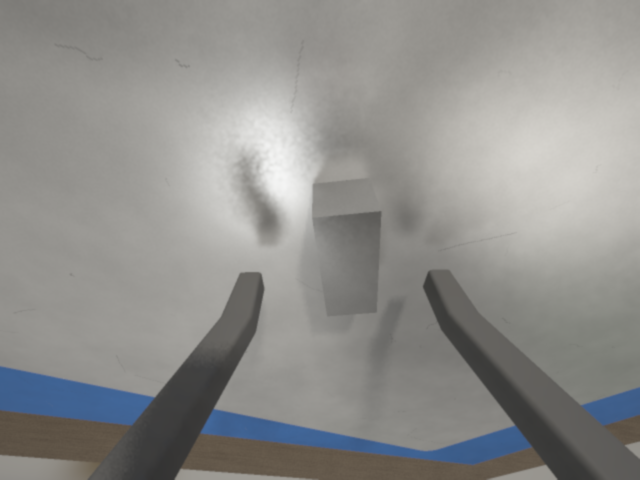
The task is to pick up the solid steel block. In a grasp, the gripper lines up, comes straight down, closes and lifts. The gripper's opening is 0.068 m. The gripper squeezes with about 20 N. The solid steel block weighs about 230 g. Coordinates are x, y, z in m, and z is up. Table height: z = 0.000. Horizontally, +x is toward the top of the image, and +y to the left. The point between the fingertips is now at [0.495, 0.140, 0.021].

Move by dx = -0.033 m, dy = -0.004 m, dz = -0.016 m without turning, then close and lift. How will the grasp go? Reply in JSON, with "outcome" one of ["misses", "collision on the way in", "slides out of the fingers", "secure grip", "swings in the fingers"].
{"outcome": "misses"}
